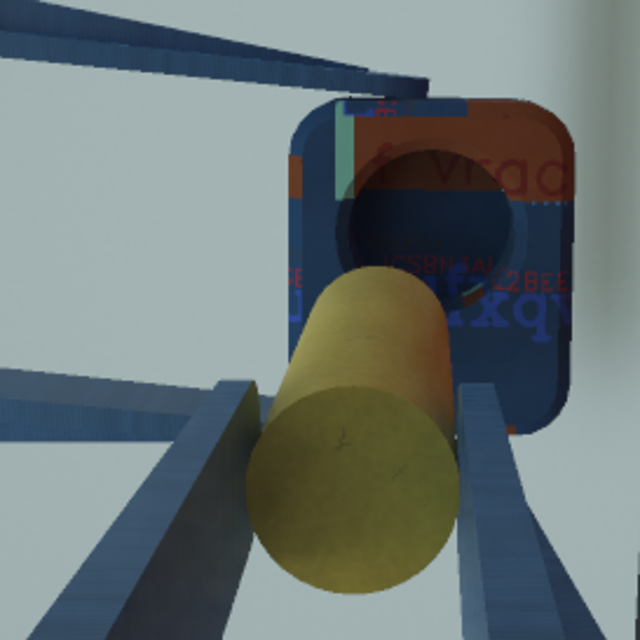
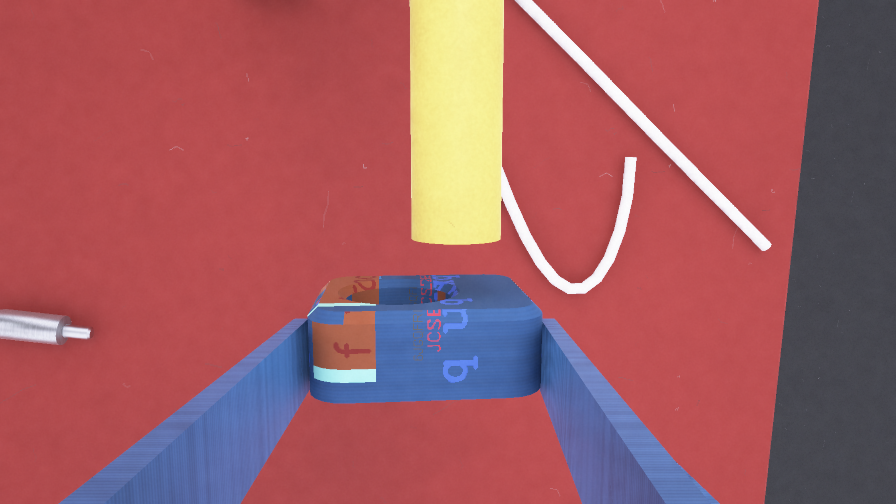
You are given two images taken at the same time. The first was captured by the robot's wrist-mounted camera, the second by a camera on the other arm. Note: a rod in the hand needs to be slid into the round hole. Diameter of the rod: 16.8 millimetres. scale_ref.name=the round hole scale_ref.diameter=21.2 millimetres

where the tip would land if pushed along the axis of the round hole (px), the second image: (455, 296)
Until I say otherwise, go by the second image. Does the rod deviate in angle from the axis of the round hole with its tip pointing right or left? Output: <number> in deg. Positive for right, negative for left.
0
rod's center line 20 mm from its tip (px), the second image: (456, 130)
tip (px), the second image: (456, 238)
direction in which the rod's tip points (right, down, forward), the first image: [0.02, -0.11, 0.99]
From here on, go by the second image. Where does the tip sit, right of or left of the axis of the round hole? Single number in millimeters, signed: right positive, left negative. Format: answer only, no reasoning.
11
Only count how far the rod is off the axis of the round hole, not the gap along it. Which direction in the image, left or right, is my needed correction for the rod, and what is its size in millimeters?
Left, 11 mm
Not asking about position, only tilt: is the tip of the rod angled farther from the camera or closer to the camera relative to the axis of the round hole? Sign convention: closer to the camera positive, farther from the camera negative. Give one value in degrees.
0
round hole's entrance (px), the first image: (431, 234)
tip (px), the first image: (377, 335)
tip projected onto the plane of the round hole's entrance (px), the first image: (380, 317)
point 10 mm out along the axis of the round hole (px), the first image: (432, 245)
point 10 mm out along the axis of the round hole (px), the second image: (398, 241)
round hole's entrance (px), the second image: (399, 290)
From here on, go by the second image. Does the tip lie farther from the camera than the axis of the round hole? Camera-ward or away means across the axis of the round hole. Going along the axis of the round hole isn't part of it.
no
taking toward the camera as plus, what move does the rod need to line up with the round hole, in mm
-6 mm
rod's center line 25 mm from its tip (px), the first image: (369, 384)
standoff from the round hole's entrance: 11 mm
